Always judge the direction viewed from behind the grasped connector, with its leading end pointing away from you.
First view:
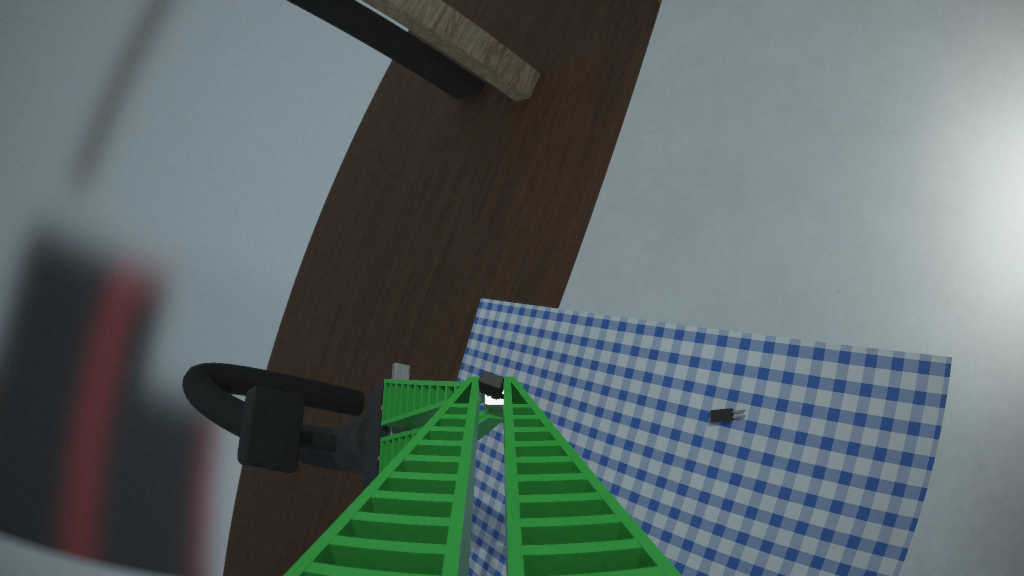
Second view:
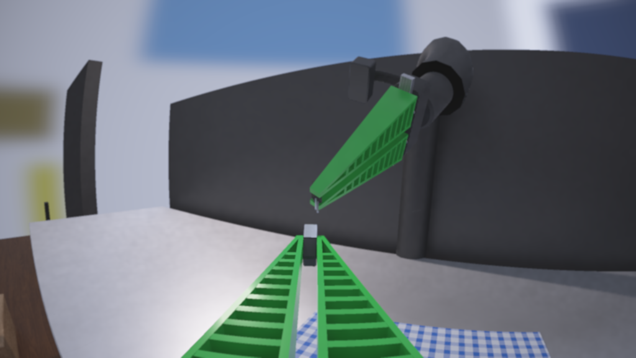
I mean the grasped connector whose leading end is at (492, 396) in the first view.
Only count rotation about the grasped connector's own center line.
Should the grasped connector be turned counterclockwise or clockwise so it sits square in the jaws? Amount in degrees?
20 degrees counterclockwise
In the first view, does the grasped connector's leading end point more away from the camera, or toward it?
Away
